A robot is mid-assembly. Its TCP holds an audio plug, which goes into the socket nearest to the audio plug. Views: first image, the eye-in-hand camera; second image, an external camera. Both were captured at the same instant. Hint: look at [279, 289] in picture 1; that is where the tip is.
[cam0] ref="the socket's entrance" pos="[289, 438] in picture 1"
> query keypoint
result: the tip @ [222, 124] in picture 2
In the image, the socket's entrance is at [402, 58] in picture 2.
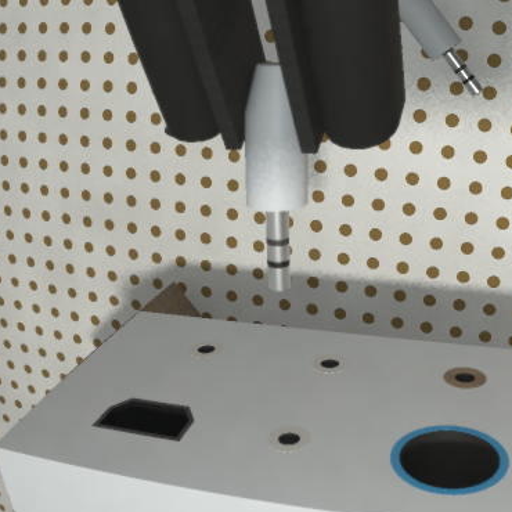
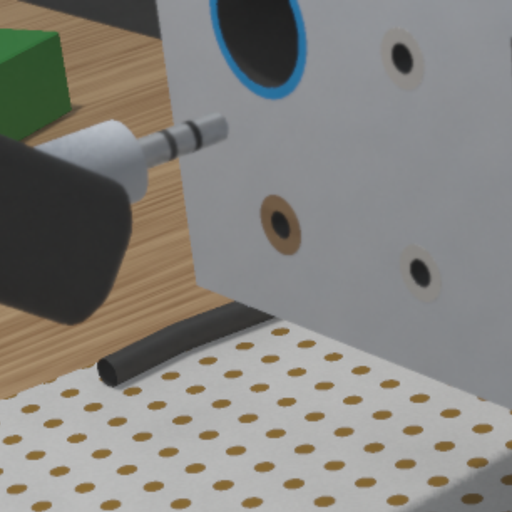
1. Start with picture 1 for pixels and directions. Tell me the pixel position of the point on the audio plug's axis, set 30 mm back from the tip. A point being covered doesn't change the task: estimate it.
[276, 96]

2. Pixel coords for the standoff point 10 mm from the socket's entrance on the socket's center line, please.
[285, 389]

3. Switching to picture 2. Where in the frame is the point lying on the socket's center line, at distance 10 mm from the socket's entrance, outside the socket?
[340, 81]

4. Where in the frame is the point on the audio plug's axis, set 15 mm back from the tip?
[115, 164]

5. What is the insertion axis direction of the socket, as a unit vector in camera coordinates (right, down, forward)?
[0.76, -0.37, 0.53]

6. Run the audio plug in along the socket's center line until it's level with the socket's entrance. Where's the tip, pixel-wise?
[402, 58]

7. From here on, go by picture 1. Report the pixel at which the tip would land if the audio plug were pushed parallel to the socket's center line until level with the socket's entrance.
[289, 438]

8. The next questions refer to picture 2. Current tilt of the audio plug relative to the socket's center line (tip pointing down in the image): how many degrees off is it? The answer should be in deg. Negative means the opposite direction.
0.0

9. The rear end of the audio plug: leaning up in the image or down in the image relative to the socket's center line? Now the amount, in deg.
0.0 deg

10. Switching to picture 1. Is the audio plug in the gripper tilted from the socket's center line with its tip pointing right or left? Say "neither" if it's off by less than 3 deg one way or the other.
neither

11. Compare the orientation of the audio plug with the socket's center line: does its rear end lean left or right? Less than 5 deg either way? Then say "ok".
ok
